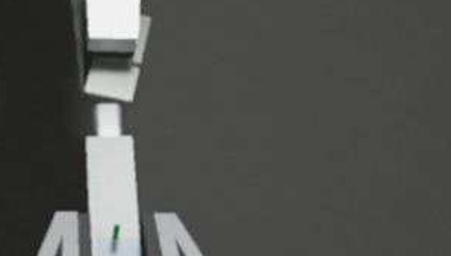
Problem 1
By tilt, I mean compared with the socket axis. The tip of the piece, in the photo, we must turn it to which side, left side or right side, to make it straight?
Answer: right

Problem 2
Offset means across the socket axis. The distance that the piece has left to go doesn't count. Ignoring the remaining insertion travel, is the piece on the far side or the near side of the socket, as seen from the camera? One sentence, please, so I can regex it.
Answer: It is on the near side.

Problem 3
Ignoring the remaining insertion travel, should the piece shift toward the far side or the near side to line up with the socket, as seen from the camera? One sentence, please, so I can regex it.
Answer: It should shift toward the far side.
